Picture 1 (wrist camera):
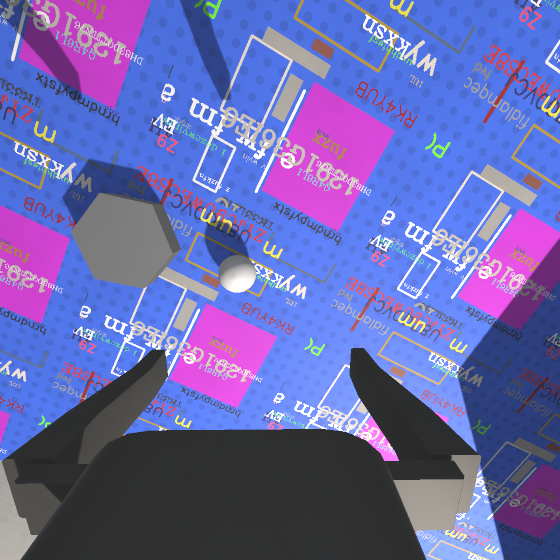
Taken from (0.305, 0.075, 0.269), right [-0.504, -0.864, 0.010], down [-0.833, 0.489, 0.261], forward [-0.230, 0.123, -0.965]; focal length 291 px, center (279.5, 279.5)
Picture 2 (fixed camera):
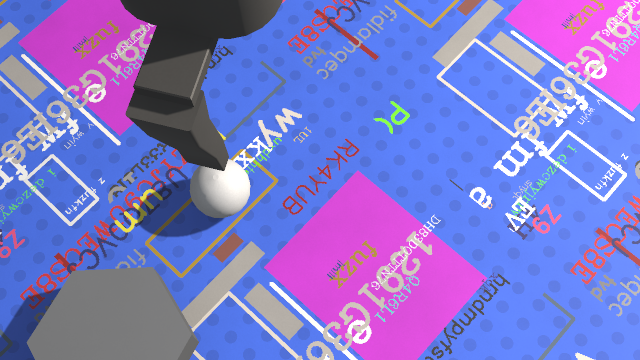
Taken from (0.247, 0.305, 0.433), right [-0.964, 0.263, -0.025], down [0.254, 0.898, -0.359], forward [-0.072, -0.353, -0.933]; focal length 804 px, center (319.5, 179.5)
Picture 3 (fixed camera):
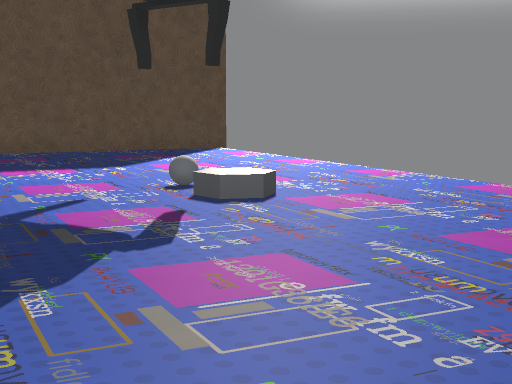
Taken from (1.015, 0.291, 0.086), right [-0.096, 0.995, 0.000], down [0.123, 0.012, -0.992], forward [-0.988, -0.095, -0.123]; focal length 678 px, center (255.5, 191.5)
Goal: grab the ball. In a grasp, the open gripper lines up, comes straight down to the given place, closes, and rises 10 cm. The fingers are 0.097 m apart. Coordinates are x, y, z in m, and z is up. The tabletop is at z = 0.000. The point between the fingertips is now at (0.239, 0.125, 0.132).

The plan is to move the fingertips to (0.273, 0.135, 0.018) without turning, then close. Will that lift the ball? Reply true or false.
true

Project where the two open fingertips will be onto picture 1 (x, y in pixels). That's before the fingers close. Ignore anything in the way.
(181, 269) and (291, 269)

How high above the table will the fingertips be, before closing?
0.018 m

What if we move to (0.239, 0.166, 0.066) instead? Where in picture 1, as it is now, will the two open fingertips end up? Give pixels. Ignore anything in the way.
(154, 341) and (281, 340)

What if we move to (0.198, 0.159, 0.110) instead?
(173, 416) and (323, 415)
